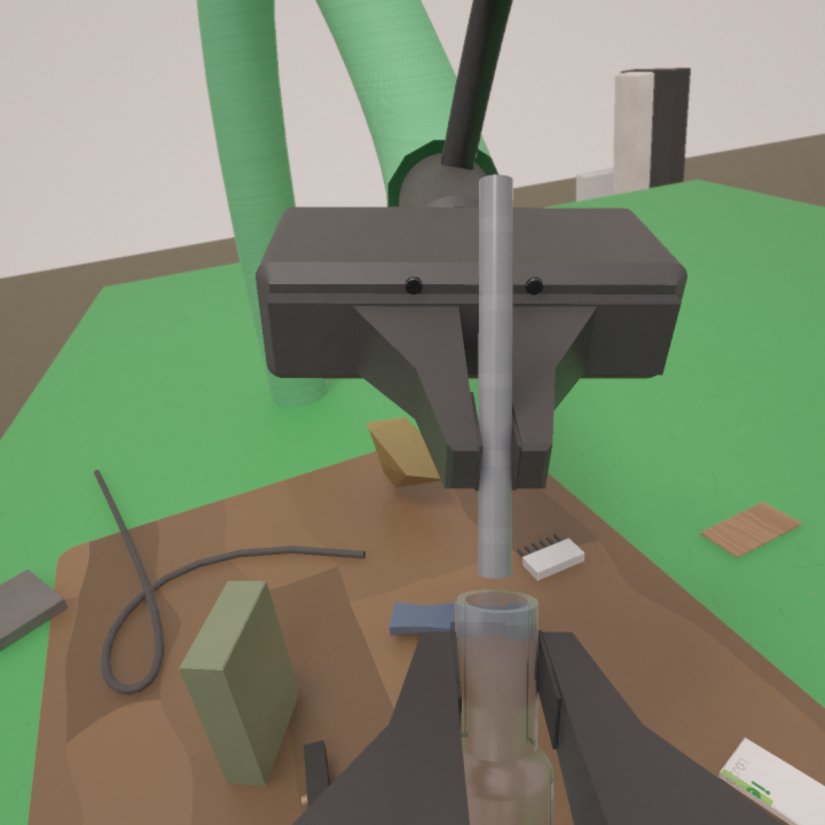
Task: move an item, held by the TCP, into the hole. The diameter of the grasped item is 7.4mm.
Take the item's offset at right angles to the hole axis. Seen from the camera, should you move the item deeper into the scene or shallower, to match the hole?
Shallower

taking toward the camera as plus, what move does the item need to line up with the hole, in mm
+1.9 mm

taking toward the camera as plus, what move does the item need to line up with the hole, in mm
+1.9 mm
